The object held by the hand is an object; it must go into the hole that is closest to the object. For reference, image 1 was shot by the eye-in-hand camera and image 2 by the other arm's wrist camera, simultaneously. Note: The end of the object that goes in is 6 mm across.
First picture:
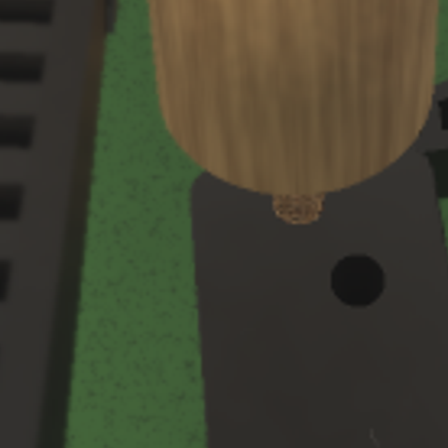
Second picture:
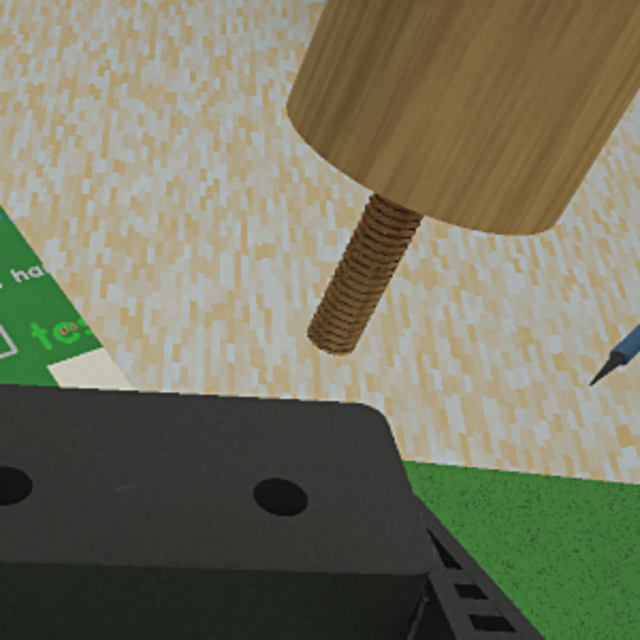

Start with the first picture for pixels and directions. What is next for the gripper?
Swing the object's back end 10° toward the camera, pivoting on its tip. Move the object 7.0 mm right and 2.1 mm toward the camera. Then push it straight in.
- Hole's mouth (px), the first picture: [357, 280]
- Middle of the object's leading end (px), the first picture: [298, 203]
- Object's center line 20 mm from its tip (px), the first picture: [296, 95]
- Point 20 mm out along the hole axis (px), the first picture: [360, 214]
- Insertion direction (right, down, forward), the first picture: [0.01, 0.60, 0.80]
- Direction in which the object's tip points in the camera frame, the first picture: [0.01, 0.73, 0.69]
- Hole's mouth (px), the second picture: [280, 496]
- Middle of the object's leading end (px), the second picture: [329, 340]
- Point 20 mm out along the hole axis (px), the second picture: [318, 361]
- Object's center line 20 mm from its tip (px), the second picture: [410, 179]
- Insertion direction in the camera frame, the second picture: [-0.11, 0.71, 0.69]
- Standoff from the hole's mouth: 18.3 mm
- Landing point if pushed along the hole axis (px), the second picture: [295, 461]
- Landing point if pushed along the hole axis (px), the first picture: [301, 263]
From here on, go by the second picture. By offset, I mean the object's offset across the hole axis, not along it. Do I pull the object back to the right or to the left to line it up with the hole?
left
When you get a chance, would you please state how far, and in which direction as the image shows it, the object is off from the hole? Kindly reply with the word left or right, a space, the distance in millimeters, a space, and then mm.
right 0.6 mm
